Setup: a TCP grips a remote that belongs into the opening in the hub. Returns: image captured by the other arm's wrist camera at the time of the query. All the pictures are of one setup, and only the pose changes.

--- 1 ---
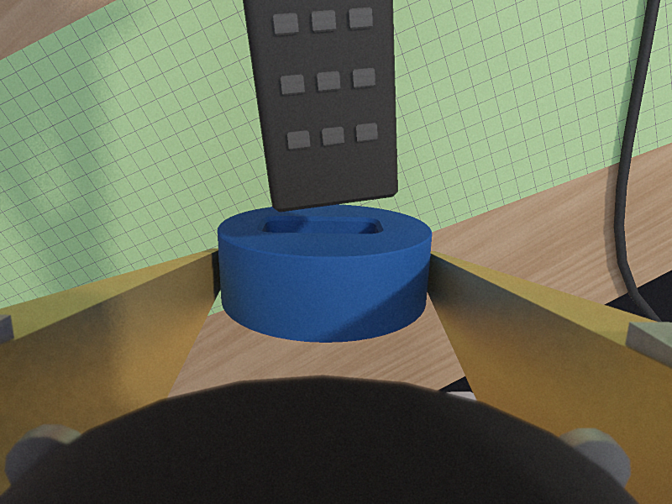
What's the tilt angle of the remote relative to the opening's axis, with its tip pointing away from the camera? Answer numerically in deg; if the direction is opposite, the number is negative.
6
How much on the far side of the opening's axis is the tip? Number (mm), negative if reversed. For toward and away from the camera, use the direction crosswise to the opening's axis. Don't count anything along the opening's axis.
-24.0
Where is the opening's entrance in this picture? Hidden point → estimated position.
[320, 224]
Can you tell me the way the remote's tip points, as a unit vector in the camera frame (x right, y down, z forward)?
[0.08, 0.92, 0.39]

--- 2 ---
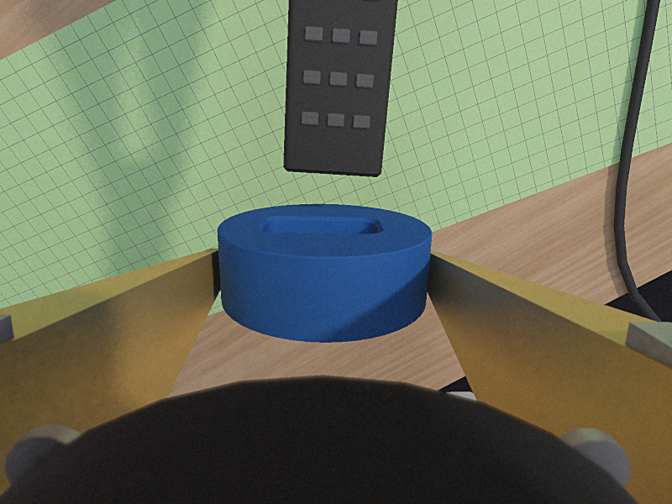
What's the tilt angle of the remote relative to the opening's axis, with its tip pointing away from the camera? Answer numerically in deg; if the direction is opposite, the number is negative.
0
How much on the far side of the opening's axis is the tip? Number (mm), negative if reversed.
12.1
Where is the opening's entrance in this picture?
[320, 224]
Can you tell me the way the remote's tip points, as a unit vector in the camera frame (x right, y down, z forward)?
[-0.07, 0.95, 0.29]

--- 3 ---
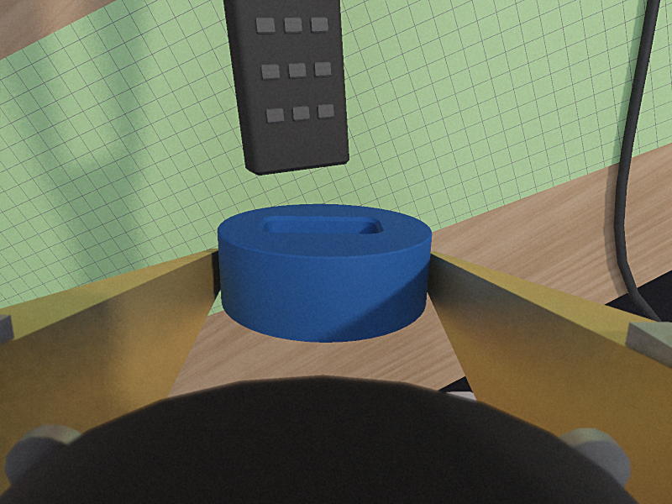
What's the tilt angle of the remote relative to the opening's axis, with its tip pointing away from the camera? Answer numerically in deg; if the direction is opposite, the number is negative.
1
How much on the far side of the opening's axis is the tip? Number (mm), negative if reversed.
7.8
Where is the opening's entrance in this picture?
[320, 224]
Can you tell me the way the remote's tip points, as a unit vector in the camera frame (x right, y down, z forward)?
[0.07, 0.95, 0.31]

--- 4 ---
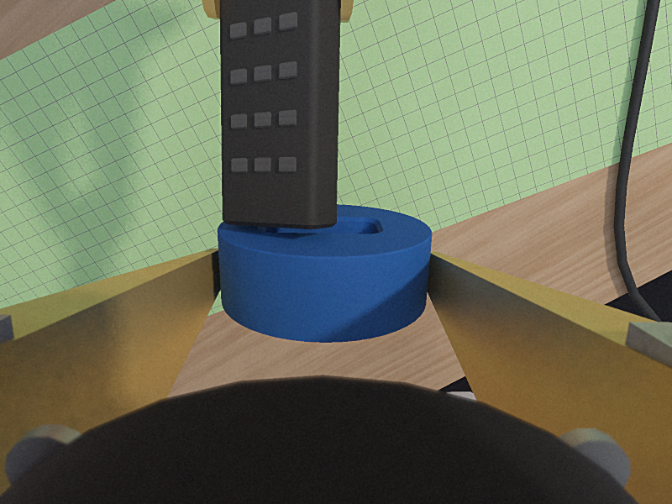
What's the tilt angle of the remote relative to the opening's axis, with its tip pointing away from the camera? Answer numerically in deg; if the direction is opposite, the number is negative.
-10
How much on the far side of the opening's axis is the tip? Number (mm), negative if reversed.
-12.0
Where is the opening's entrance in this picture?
[320, 224]
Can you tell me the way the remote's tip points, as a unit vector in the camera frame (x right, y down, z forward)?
[-0.02, 0.99, 0.12]

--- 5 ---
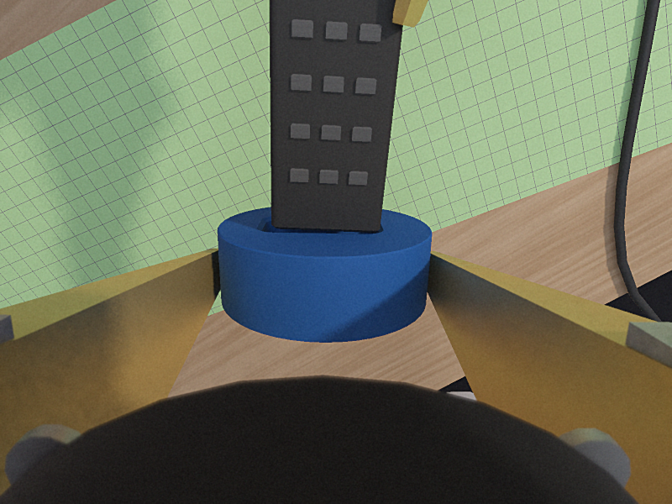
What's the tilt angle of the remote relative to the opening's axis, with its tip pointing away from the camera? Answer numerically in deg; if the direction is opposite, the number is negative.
10
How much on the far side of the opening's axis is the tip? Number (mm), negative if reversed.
-6.8
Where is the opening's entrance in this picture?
[320, 224]
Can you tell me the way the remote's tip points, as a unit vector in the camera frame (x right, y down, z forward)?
[-0.06, 0.89, 0.46]

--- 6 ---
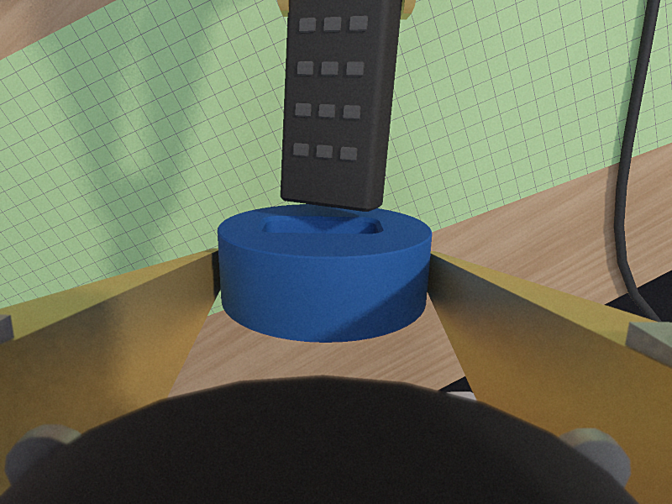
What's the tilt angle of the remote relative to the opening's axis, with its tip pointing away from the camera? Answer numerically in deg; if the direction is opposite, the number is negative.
-3
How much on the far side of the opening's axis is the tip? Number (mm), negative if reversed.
6.0
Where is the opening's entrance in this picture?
[320, 224]
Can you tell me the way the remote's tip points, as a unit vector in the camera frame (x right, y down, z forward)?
[-0.07, 0.97, 0.24]

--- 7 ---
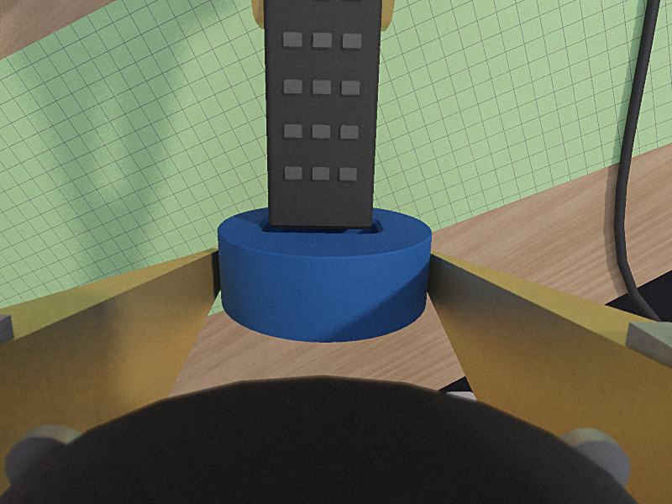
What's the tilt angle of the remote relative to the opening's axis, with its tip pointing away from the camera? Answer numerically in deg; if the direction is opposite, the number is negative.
0
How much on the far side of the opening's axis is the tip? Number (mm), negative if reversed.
0.0
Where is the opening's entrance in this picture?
[320, 224]
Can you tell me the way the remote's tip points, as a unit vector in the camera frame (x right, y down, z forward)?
[-0.02, 0.96, 0.29]
